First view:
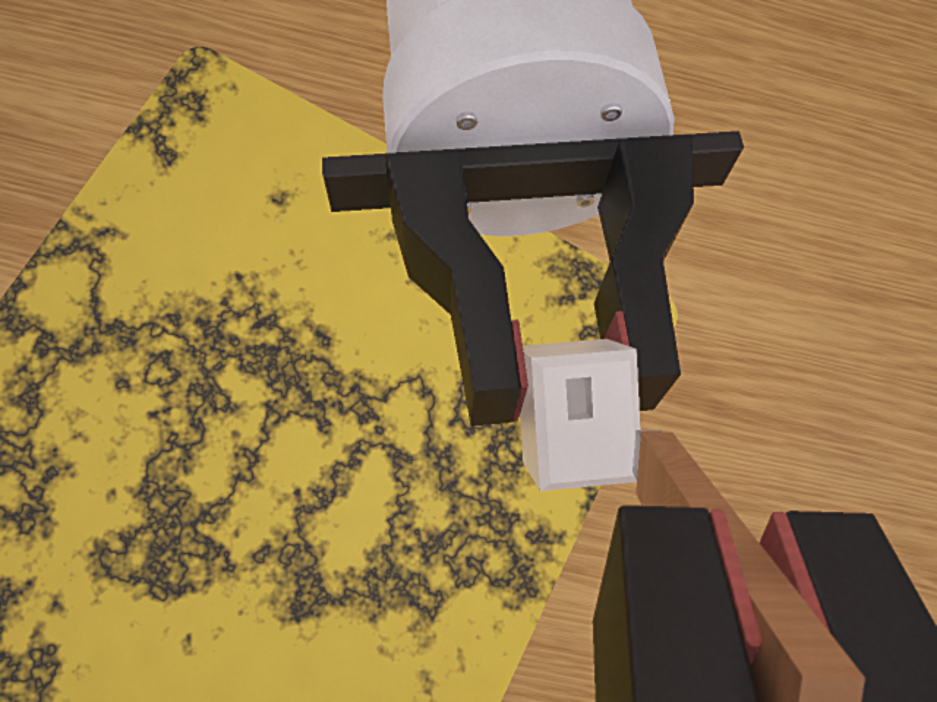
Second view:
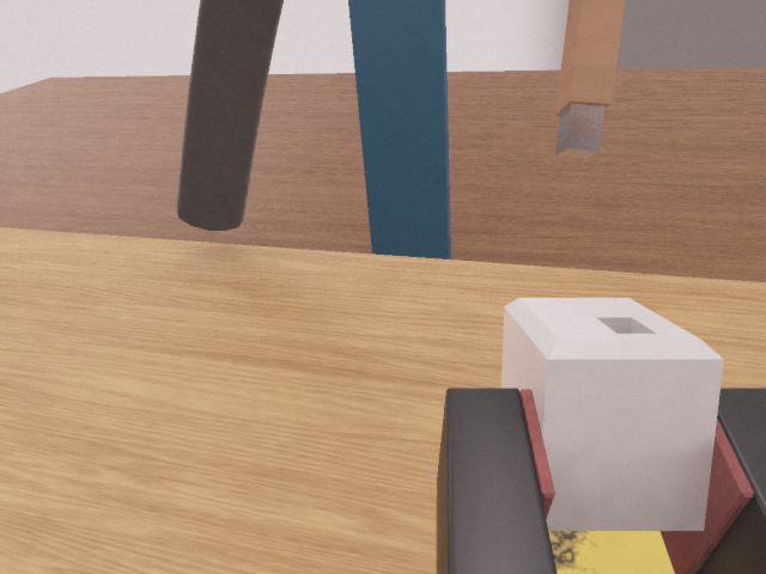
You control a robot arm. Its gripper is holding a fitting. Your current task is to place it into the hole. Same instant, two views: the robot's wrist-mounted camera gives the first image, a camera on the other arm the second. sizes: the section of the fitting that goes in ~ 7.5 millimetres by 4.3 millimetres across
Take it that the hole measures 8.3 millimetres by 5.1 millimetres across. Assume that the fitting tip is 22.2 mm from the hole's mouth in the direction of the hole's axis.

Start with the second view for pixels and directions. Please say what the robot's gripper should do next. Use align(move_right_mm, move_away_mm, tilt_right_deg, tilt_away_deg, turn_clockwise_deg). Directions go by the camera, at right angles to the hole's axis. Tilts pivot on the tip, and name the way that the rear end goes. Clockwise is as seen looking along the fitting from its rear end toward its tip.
align(7.7, -3.4, -3, -7, -6)
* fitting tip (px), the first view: (646, 451)
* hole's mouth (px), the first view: (579, 398)
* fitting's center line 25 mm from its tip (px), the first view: (685, 513)
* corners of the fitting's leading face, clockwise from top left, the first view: (635, 429), (660, 430), (657, 472), (631, 471)
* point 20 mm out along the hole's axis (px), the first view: (605, 418)
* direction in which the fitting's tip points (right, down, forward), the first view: [0.01, -0.21, 0.98]
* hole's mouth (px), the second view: (624, 325)
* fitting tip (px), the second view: (575, 154)
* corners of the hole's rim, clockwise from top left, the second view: (595, 317), (631, 317), (657, 333), (617, 333)
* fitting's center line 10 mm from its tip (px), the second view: (585, 78)
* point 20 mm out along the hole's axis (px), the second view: (637, 172)
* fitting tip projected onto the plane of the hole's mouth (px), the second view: (566, 314)
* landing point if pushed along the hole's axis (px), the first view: (611, 424)

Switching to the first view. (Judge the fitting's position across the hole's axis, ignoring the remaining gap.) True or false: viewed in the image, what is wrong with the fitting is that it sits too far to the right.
True

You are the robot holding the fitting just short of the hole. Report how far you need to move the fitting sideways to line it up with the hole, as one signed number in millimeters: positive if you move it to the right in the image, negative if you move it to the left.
-6.6 mm
